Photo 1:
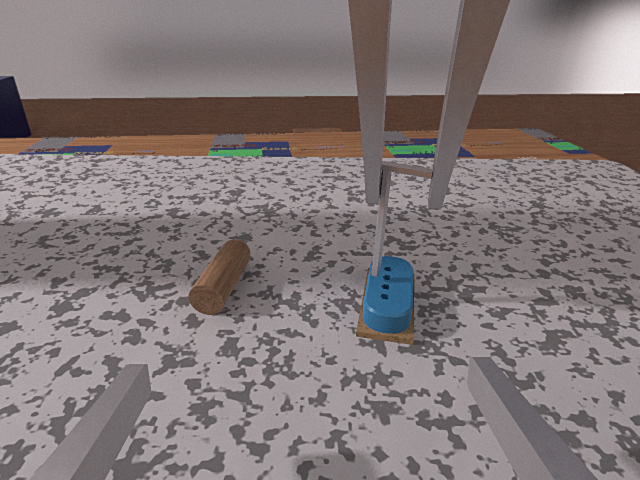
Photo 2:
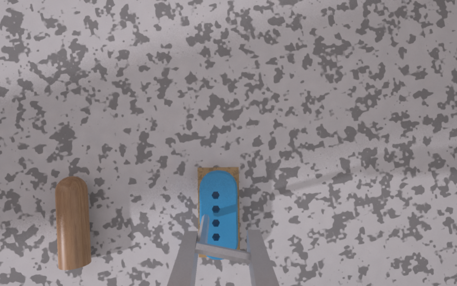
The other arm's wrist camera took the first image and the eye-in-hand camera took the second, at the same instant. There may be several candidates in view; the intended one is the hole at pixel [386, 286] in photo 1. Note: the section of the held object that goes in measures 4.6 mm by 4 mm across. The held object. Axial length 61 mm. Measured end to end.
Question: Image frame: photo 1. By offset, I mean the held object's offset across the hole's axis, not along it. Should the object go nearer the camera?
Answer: Yes
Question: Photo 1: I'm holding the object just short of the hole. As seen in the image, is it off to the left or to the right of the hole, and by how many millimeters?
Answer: To the left, 6.0 mm
